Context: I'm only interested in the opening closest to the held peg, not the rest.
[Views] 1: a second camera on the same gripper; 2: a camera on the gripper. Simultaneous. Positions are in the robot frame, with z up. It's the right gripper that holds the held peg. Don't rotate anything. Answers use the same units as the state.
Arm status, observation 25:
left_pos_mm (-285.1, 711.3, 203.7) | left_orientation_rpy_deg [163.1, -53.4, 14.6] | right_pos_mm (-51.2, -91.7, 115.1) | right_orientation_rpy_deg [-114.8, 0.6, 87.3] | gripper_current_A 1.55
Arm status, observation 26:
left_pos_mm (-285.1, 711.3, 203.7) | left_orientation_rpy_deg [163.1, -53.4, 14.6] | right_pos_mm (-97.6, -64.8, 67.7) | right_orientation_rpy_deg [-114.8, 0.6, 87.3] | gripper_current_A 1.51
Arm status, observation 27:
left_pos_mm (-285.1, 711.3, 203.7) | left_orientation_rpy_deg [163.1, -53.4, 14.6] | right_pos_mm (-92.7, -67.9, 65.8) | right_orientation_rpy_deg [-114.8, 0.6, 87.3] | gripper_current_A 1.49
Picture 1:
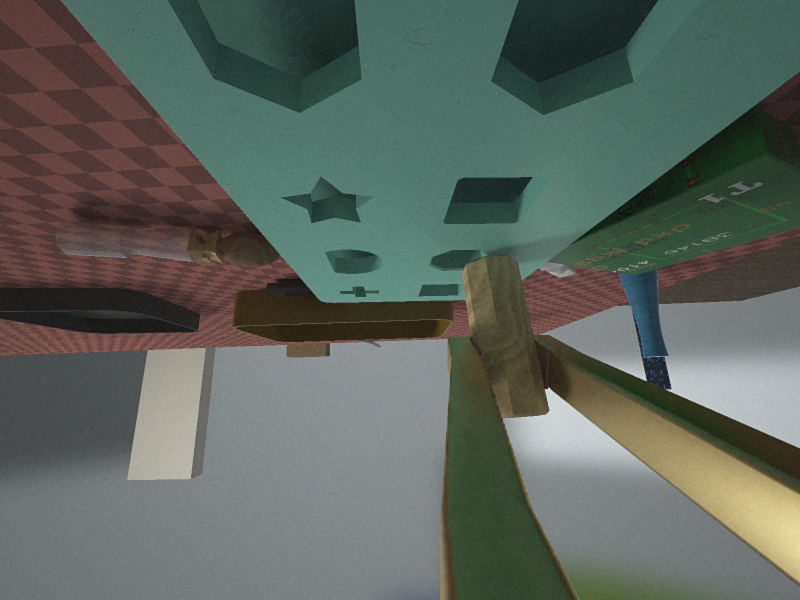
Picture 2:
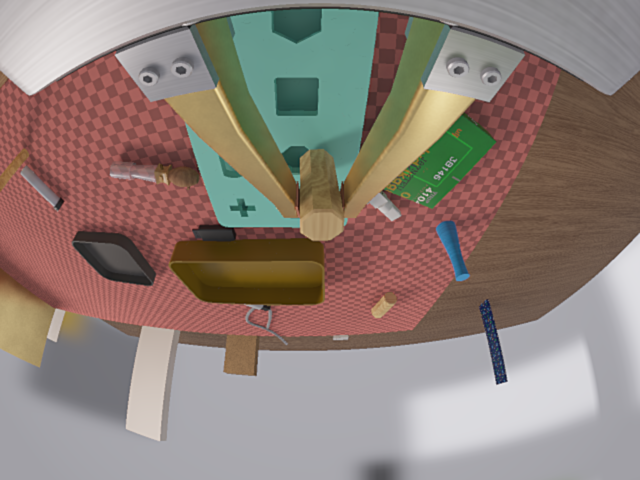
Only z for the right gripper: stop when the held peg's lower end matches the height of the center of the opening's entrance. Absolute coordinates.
(-92.7, -67.9, 63.4)
